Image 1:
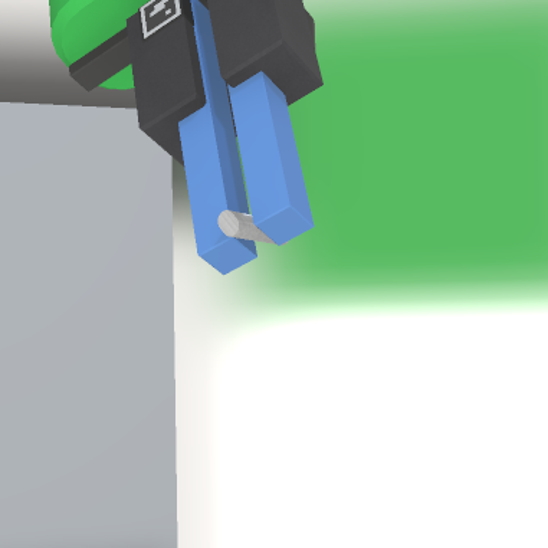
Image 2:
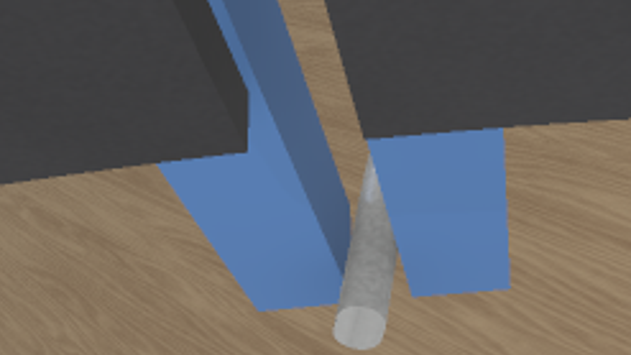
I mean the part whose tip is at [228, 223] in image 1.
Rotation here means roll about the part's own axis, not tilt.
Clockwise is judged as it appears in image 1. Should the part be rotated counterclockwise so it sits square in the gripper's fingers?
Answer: no
